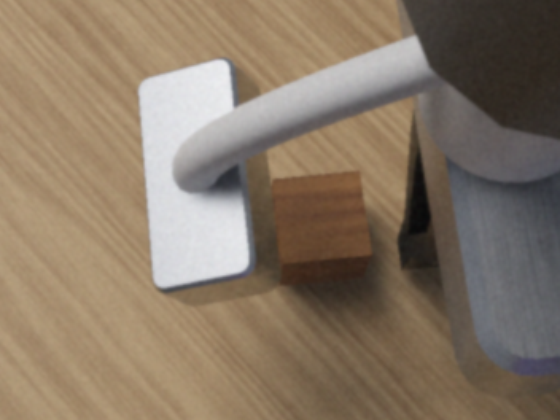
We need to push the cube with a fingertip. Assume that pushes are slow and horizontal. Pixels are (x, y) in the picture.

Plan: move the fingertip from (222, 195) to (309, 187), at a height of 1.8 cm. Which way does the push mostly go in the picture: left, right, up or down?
right

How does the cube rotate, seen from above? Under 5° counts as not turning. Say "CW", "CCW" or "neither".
CW
